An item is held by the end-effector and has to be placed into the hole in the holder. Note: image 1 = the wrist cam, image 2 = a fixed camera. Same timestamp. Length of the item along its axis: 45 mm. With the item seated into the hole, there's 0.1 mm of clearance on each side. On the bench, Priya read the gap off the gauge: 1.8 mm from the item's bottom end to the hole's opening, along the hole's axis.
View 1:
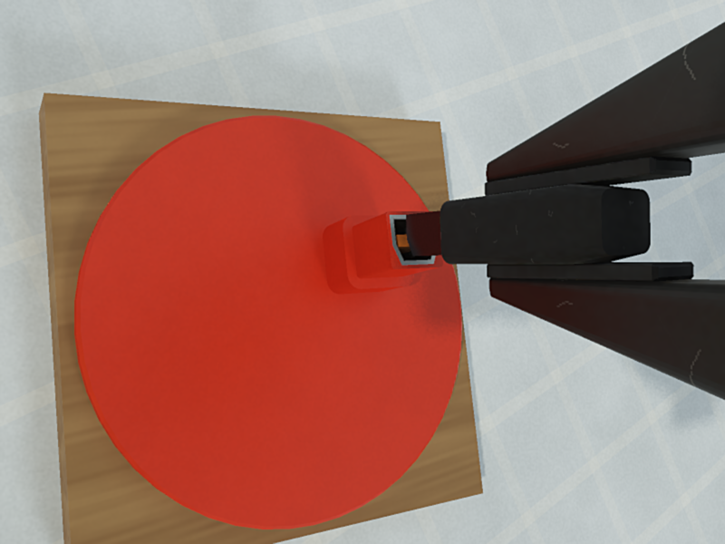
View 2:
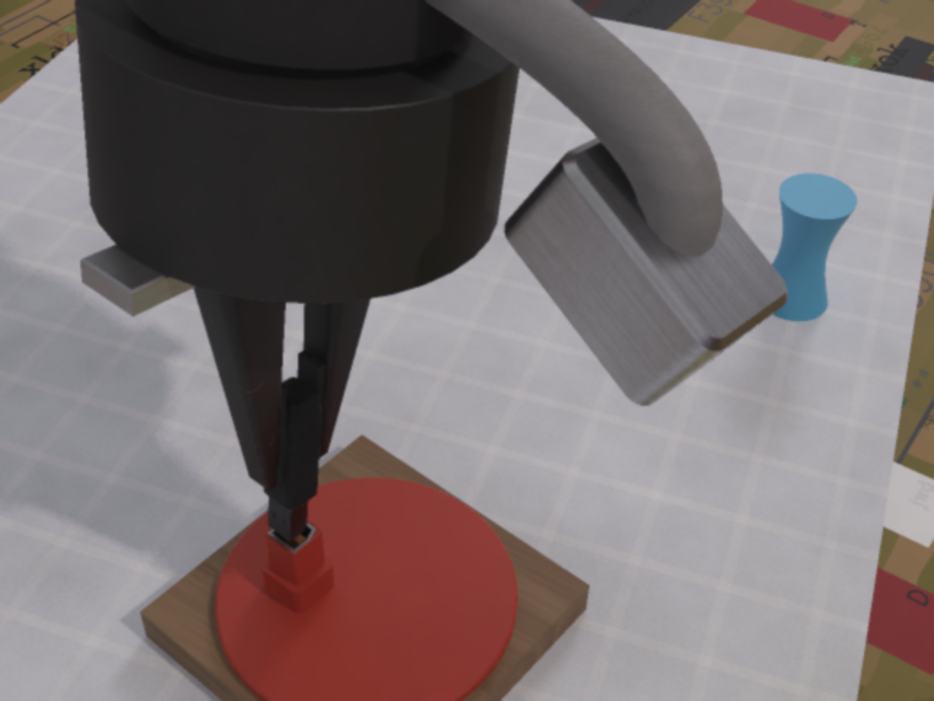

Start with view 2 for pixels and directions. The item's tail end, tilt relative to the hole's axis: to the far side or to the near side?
Far side
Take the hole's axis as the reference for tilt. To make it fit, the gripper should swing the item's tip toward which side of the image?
Right
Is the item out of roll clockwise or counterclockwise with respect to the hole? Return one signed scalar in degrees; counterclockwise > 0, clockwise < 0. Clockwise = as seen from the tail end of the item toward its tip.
0
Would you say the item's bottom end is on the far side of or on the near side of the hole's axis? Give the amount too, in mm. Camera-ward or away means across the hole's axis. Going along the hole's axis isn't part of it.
0.4 mm to the far side
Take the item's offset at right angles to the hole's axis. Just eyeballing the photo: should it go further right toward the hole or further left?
It should go further right.
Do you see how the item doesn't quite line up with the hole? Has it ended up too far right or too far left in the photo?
It's ended up too far left.
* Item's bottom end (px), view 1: (424, 235)
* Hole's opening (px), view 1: (415, 239)
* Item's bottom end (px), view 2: (289, 527)
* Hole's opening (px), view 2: (293, 532)
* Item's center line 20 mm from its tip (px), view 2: (291, 469)
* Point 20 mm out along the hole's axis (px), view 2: (287, 480)
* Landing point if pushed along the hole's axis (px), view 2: (289, 531)
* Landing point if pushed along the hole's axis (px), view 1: (419, 236)
